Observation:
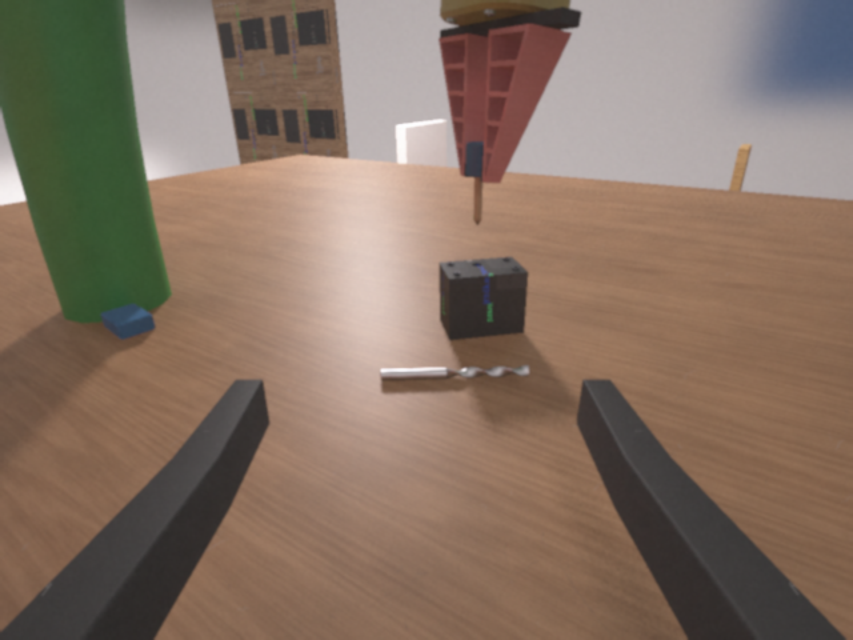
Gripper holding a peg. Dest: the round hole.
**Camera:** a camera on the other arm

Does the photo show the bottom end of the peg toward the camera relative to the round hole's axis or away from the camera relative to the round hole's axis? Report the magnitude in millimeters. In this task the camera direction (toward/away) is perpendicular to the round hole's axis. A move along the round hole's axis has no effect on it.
Unclear from this view: somewhere between 8 mm toward and 3 mm away. I'd look again from closer, or from another side.
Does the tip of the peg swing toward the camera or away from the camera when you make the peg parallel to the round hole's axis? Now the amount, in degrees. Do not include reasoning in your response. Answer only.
0°
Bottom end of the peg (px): (477, 224)
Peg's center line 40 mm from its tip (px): (479, 149)
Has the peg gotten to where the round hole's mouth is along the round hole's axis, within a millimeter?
No
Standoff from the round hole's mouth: 23 mm
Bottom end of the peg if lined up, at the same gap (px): (477, 224)
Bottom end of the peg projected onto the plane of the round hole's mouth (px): (476, 264)
